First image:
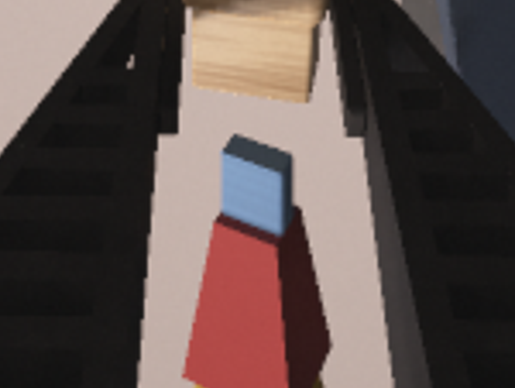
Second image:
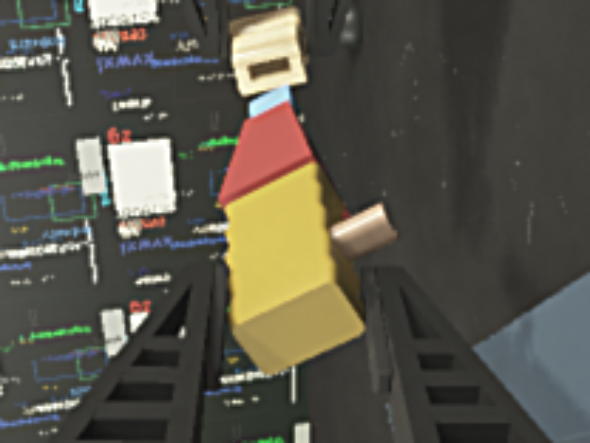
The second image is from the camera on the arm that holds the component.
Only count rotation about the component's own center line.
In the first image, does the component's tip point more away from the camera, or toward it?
toward
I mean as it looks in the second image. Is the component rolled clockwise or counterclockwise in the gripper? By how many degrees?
30° counterclockwise
